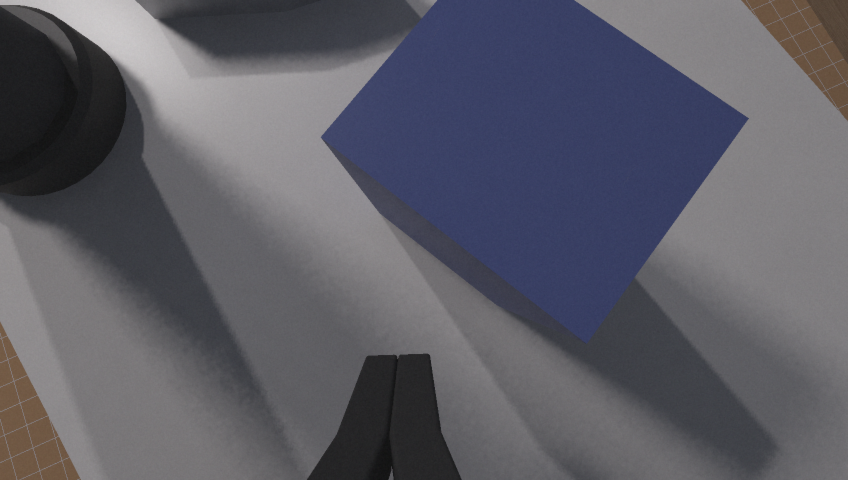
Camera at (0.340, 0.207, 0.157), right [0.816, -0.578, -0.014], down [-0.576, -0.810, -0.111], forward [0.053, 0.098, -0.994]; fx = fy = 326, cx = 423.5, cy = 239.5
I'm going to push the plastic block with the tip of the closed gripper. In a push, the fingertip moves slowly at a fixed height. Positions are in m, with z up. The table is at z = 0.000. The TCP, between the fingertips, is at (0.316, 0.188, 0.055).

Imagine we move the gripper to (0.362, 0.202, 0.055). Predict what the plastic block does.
It slides, and turns counterclockwise by about 15° (seen from above).

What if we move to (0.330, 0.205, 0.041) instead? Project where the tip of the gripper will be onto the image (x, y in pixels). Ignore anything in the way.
(408, 298)

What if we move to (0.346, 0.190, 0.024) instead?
(466, 302)

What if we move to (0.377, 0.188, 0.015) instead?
(522, 261)

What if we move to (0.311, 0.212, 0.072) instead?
(326, 325)
